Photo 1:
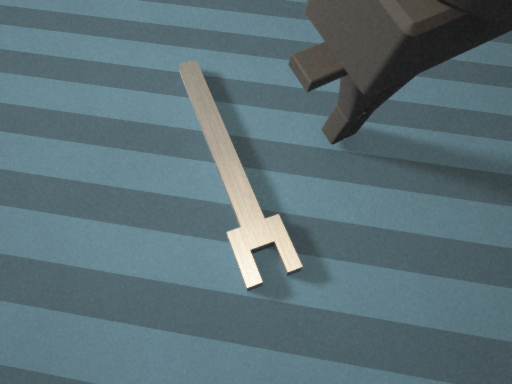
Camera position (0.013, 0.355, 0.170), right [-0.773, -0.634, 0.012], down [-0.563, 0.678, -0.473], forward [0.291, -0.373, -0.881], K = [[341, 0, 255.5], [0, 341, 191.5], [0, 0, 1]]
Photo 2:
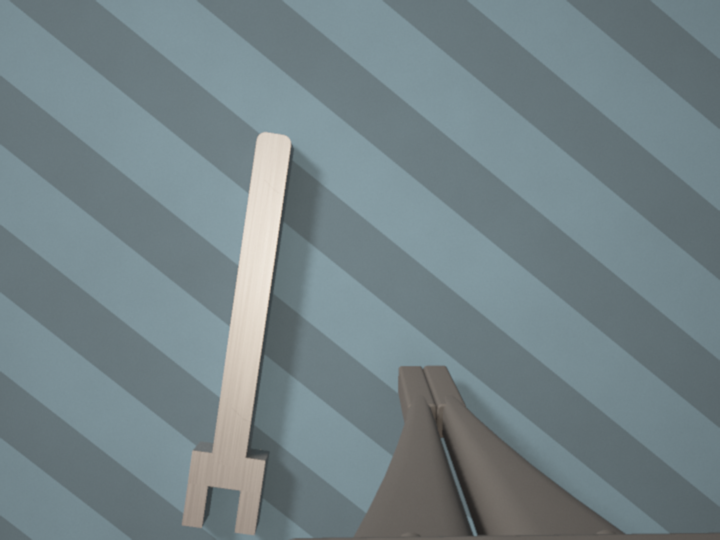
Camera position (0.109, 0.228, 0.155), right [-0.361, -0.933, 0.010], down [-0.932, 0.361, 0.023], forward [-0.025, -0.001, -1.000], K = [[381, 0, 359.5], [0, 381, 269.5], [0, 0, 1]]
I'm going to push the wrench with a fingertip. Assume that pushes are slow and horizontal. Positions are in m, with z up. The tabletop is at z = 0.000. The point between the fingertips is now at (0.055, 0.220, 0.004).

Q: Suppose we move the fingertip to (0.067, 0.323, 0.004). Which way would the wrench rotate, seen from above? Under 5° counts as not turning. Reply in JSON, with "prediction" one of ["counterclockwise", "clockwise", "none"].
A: {"prediction": "clockwise"}

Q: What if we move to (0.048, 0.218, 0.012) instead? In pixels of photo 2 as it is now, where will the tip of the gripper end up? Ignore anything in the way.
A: (438, 401)

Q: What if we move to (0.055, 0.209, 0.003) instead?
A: (447, 368)

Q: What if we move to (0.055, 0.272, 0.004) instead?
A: (301, 426)
